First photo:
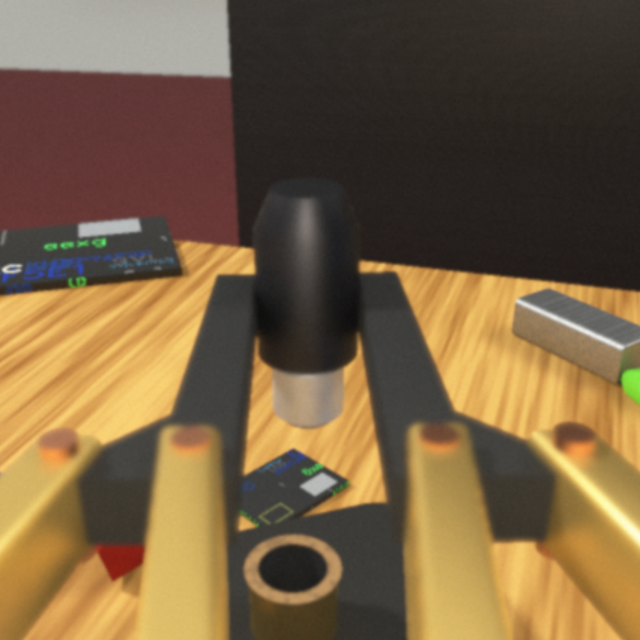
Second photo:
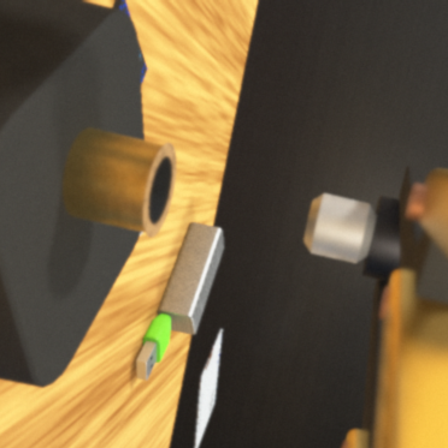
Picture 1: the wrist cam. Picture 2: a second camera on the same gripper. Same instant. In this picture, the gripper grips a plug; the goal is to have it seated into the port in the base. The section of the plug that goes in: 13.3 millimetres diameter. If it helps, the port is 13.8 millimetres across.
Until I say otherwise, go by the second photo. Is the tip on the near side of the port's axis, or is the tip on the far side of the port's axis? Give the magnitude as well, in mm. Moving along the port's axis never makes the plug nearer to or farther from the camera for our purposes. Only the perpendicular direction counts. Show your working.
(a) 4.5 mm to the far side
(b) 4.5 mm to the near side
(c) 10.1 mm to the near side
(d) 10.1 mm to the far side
The second photo: tip at [308, 221], port at [160, 190]
The first photo: tip at [308, 415], port at [292, 567]
Let g be the gap along the axis, d the offset away from the second photo's camera, and s the offset downward in the second photo
s ≈ -0.6 mm
In the second photo it looks 30.7 mm out along the axis: 0.96 g + 0.27 d = 30.7
In the first photo it looks 27.7 mm out along the axis: 0.73 g + 0.62 d - 0.28 s = 27.7
Solving: g = 29.1 mm, d = 10.1 mm
So: d

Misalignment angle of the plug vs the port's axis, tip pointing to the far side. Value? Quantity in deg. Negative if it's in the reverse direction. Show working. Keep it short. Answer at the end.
If it were straight, the plug would be seen about 87° from end-on
It's seen about 87° from end-on
Its back end leans 87 - 87 = 0°
So: 0

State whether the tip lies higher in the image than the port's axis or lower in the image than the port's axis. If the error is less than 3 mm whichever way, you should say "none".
none
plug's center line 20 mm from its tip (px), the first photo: [307, 320]
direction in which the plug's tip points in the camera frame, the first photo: [0.02, 0.88, 0.47]
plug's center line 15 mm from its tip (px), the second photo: [375, 236]
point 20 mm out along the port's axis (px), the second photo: [260, 213]
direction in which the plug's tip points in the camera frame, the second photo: [-0.97, -0.22, -0.09]
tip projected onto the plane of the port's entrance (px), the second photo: [174, 190]
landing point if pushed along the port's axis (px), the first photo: [309, 535]
